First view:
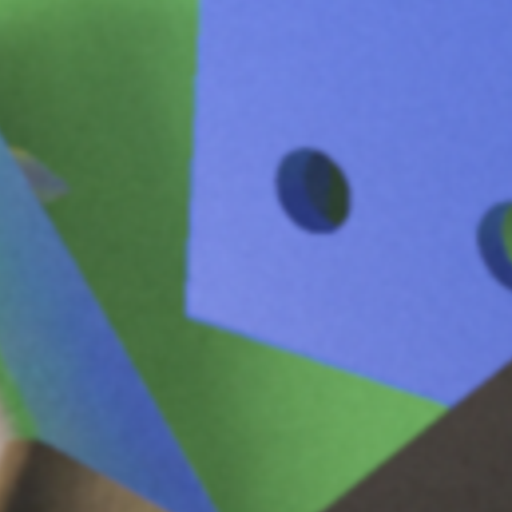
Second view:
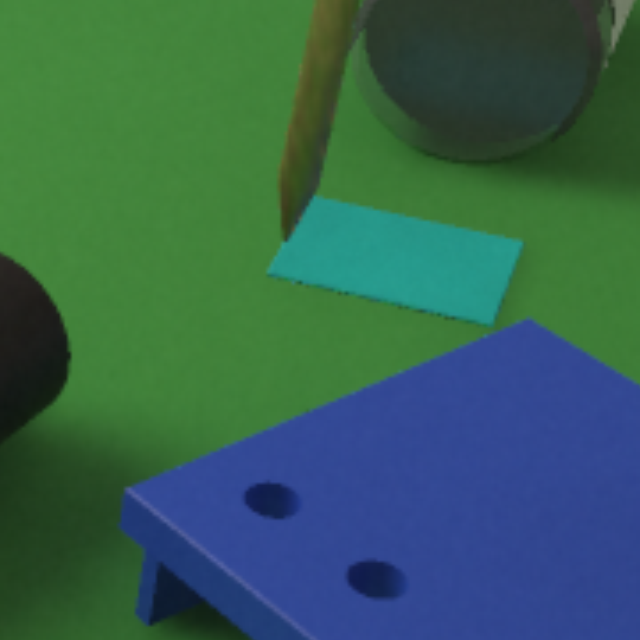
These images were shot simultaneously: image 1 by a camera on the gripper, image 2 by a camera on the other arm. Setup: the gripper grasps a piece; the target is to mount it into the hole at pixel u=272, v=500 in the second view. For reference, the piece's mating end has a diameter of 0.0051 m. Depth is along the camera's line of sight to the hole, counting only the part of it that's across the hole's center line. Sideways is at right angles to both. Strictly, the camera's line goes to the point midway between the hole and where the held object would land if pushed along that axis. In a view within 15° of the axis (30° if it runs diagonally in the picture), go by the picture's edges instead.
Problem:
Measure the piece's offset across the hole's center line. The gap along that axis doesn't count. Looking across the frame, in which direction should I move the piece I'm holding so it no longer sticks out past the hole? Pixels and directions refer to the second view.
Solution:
To the right.
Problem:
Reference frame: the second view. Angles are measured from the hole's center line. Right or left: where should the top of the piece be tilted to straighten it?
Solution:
left
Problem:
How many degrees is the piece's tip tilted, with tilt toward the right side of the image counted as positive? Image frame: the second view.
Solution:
-2°
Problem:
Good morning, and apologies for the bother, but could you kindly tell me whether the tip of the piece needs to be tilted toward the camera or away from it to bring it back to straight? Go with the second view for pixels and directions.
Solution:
Away
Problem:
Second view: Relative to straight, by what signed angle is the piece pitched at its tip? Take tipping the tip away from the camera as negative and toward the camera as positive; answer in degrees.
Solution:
+8°
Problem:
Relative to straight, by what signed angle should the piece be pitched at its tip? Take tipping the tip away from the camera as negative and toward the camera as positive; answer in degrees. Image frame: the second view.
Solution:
-8°
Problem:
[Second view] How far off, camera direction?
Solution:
5.1 mm too far from the camera.
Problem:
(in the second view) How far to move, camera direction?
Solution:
5.1 mm toward the camera.
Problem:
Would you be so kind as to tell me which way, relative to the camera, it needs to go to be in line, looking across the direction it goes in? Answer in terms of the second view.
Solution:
Toward the camera
